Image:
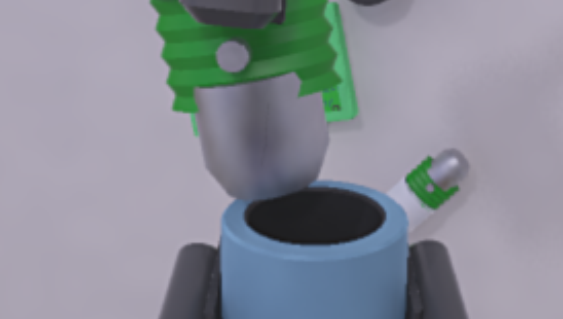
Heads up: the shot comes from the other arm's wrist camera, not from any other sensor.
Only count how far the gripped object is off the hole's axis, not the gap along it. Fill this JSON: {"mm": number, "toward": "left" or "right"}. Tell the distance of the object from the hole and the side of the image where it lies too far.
{"mm": 5, "toward": "left"}

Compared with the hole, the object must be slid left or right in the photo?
Right

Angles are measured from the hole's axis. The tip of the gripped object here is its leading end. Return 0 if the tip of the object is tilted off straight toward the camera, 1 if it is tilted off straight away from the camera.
0

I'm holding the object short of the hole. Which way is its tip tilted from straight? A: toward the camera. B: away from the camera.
A

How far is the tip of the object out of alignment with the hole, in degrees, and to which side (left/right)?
11 degrees, right

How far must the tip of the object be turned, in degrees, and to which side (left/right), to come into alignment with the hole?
11 degrees, left

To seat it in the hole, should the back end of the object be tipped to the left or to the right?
right
